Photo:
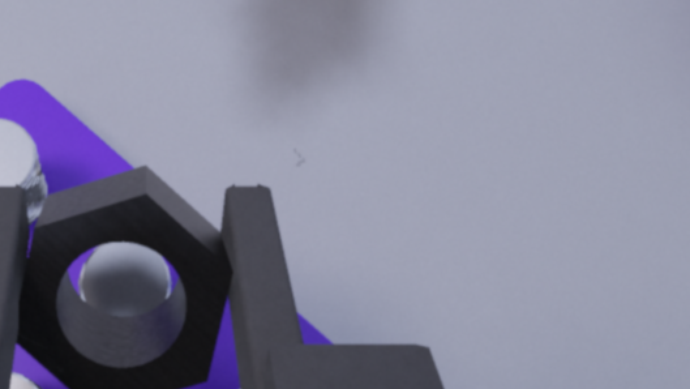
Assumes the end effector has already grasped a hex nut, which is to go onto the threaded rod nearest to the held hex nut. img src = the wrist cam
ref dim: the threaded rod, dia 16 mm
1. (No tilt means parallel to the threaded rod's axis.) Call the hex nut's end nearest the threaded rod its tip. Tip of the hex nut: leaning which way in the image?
Right
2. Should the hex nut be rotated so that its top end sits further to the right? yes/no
yes
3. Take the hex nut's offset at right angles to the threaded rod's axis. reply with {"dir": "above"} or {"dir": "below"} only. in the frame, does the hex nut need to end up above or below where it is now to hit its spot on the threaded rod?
{"dir": "above"}
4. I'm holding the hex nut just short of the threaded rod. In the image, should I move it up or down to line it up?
up
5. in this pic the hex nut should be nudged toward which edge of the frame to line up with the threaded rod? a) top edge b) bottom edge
a
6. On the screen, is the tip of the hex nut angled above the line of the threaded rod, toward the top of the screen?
Yes
